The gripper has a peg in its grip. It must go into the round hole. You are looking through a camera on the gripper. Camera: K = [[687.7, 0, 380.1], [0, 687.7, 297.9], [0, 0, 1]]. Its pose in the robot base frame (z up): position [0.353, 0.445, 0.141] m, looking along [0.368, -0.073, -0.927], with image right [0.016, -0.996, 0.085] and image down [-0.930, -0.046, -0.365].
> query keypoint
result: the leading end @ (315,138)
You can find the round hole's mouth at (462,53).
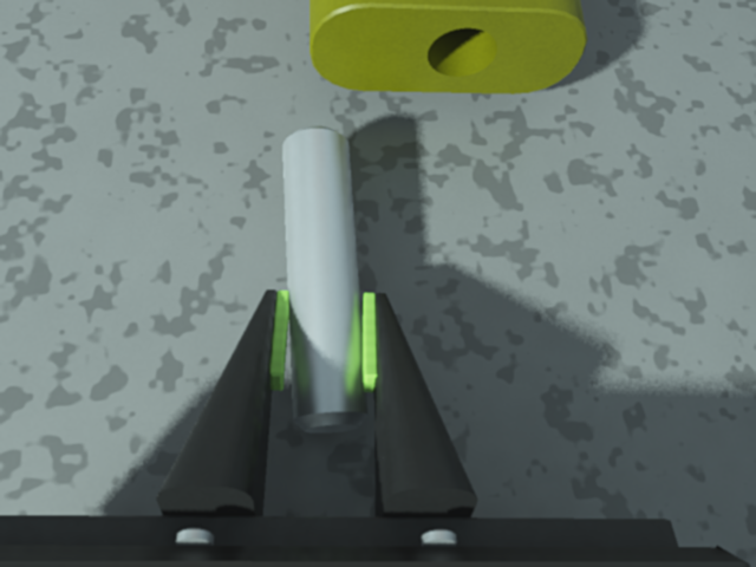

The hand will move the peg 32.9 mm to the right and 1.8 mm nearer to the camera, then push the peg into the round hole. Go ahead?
No. Swing the peg's tail end 3° nearer to the camera, pivoting on its leading end. Then make that move, and slide it straight in.

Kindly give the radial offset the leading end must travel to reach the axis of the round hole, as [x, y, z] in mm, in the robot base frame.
[1.9, -32.3, 6.2]

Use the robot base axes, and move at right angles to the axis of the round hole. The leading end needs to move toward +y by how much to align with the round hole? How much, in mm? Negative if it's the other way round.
-32.3

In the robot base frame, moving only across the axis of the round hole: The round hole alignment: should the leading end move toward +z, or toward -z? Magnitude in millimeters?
+z, 6.2 mm

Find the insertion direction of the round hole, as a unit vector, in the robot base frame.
[1.00, 0.06, 0.00]

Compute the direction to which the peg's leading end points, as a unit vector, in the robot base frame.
[0.99, 0.10, 0.05]

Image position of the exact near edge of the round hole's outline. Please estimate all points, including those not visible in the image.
(464,28)

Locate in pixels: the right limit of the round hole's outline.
(497,51)

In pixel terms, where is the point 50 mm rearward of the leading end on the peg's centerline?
(327,366)

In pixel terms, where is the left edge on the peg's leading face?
(292,140)

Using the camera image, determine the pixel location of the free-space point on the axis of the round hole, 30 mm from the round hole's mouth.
(474,170)

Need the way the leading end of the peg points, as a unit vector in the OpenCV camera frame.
[-0.08, -0.95, 0.32]

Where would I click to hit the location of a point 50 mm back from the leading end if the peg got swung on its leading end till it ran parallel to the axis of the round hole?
(317,363)

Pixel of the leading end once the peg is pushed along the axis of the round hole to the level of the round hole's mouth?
(314,69)
